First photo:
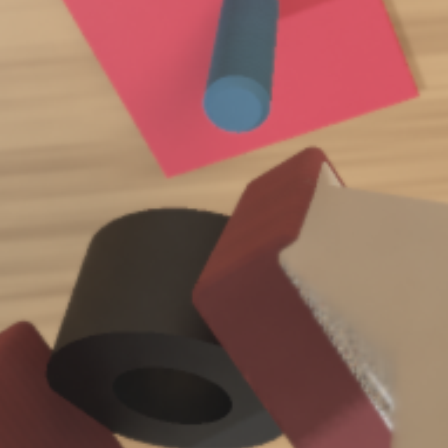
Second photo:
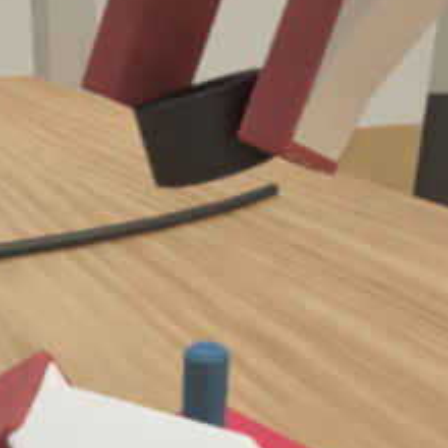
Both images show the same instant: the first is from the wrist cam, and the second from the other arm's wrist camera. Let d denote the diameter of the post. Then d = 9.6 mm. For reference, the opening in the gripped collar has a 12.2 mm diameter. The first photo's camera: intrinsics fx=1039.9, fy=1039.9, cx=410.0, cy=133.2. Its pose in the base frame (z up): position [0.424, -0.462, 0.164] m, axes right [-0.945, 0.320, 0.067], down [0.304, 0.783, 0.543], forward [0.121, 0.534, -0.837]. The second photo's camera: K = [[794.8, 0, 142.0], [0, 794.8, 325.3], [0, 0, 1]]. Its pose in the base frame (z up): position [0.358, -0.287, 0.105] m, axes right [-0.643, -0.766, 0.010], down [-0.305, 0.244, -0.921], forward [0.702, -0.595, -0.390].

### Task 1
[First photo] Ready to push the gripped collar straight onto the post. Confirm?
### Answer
No. Swing the gripped collar's rear end 5 deg right and 17 deg toward the camera, pivoting on its leading end. Move the gripped collar 1.1 mm right and 1.1 mm away from the camera. Then guide it straight on.
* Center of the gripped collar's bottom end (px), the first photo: (203, 276)
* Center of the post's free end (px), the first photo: (236, 109)
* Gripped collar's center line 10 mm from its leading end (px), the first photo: (182, 356)
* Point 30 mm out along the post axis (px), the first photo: (217, 242)
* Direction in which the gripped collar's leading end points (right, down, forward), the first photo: [0.08, -0.75, 0.66]
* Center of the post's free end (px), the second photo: (206, 347)
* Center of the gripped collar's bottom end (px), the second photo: (219, 165)
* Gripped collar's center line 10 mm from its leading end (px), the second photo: (205, 114)
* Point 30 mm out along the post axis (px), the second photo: (213, 205)
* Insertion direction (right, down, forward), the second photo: [-0.01, 0.92, 0.39]
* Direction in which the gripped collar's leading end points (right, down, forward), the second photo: [0.29, 0.89, 0.34]
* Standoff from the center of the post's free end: 37.4 mm
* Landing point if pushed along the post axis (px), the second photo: (210, 345)
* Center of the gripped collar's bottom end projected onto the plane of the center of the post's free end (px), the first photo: (229, 101)
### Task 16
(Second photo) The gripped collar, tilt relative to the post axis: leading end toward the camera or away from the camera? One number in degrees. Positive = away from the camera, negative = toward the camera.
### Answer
0
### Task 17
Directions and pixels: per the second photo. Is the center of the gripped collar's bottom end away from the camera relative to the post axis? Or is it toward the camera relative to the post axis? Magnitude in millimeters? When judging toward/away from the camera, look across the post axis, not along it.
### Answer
Away, 1.4 mm
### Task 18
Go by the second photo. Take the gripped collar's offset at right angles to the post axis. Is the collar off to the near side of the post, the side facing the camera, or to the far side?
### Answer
far
